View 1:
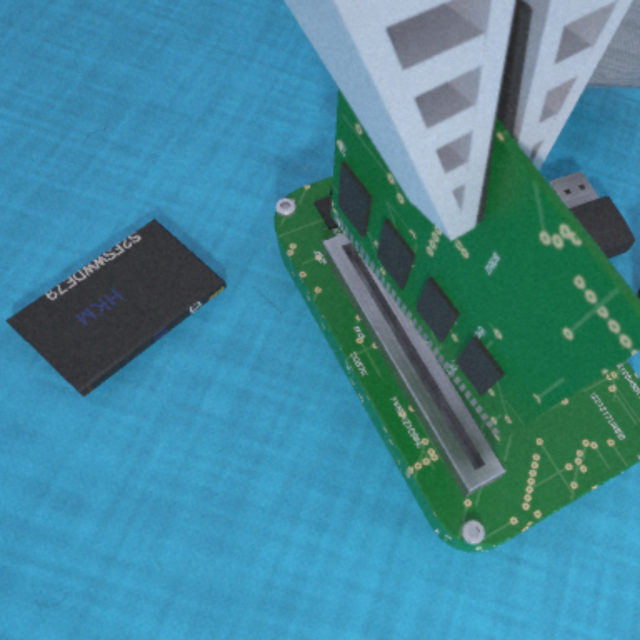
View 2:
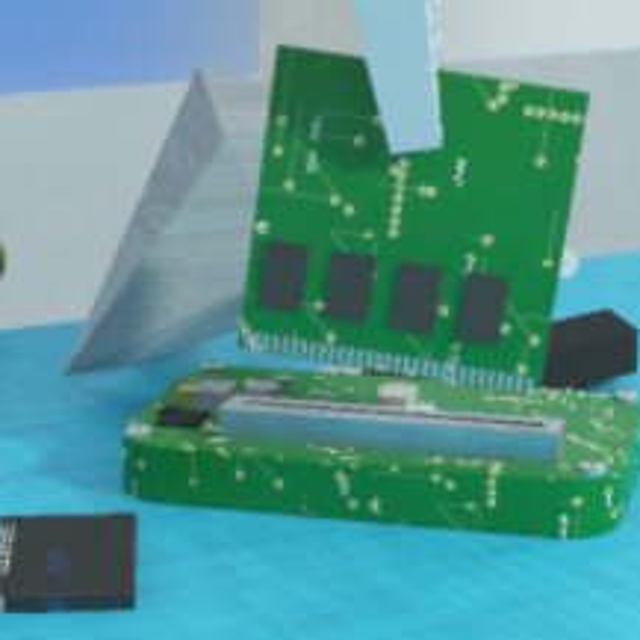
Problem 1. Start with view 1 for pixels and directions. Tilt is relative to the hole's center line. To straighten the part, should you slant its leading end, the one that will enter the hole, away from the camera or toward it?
toward

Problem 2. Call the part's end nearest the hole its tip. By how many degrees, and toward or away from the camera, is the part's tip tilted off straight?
5.2 degrees, away from the camera.

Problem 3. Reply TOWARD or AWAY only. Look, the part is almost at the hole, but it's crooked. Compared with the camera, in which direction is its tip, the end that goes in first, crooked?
AWAY

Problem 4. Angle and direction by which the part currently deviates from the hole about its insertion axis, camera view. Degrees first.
8.2° counterclockwise

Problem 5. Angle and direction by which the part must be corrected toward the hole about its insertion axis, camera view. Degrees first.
8.2° clockwise

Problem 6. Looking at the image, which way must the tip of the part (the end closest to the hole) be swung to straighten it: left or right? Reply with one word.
right

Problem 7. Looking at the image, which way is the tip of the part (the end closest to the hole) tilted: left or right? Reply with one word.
left

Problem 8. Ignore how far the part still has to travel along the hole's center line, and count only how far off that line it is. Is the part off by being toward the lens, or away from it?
Away from the lens, 2.0 mm.

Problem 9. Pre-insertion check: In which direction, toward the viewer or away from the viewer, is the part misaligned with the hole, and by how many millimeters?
Away from the viewer, 2.0 mm
